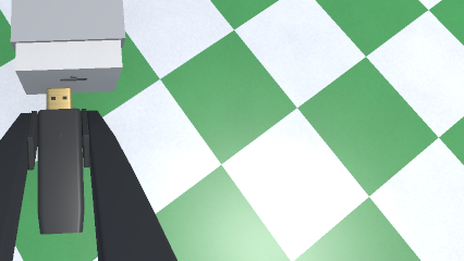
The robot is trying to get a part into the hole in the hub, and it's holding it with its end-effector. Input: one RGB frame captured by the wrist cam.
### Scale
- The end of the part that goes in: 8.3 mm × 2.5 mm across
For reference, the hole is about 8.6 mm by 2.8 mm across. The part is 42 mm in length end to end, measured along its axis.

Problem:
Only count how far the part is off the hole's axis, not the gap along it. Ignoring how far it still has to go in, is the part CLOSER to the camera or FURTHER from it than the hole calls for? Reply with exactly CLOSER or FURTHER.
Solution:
FURTHER

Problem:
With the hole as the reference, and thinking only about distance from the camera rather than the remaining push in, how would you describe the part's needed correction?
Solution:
Closer to the camera

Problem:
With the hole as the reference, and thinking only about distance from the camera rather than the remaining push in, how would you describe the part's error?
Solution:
Further from the camera than the target

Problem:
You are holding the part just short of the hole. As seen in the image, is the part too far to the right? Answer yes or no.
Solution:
No

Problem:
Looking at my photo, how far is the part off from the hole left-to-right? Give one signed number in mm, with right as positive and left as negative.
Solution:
-4.8 mm
